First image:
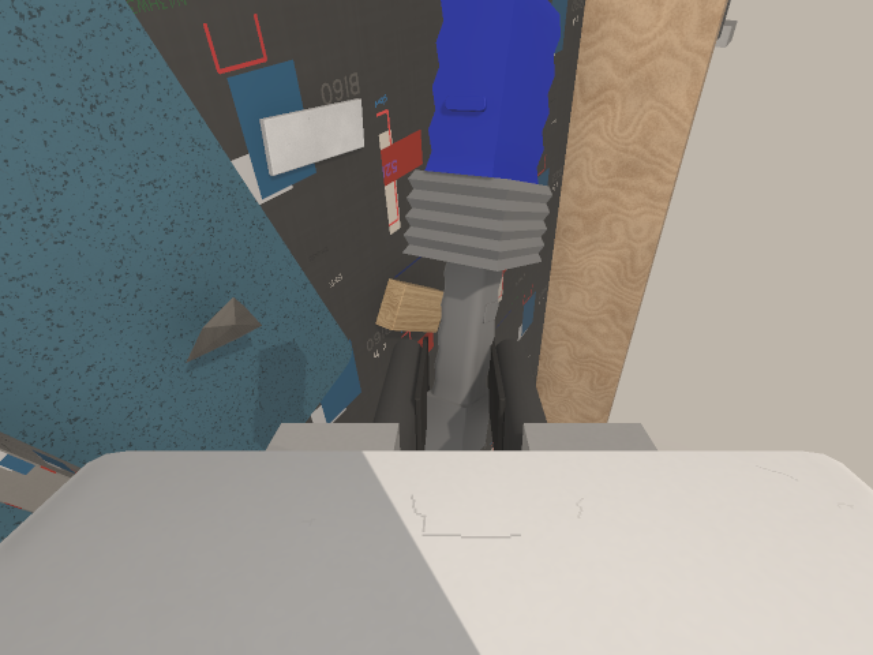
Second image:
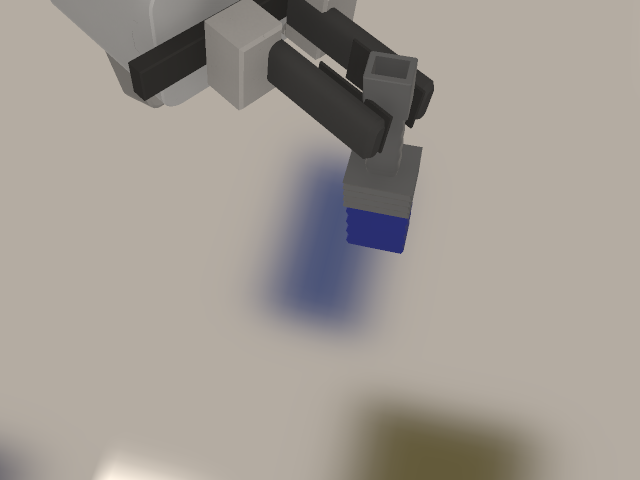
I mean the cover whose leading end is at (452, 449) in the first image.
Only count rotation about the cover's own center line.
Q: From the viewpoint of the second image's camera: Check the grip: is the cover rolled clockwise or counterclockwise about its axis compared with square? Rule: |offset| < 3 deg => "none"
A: Counterclockwise
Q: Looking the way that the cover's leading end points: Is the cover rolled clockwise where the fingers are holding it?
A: Yes
